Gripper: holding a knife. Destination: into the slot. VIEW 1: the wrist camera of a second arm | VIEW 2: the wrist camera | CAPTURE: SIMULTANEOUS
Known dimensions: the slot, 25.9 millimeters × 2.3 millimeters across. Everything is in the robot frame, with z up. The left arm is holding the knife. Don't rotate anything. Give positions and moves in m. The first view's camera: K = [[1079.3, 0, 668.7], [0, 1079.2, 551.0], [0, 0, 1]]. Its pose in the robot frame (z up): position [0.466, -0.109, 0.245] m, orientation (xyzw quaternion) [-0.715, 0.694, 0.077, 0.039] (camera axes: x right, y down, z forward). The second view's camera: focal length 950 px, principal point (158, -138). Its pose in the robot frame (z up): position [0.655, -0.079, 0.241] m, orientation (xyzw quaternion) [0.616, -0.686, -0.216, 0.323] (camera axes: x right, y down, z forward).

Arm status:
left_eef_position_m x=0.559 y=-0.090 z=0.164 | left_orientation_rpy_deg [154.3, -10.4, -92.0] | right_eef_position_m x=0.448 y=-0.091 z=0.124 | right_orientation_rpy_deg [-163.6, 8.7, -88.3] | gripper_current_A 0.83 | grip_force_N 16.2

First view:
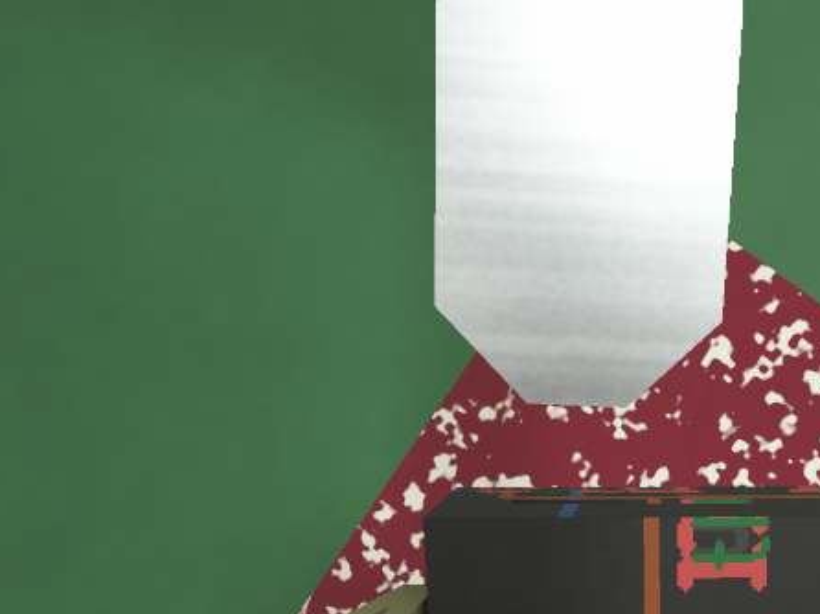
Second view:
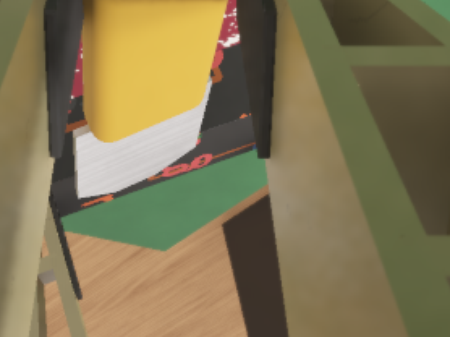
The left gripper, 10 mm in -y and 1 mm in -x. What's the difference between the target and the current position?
x=-0.001 y=-0.010 z=0.000
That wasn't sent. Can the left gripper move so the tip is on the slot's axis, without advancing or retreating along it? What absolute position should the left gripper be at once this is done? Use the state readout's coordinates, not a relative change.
x=0.562 y=-0.091 z=0.147
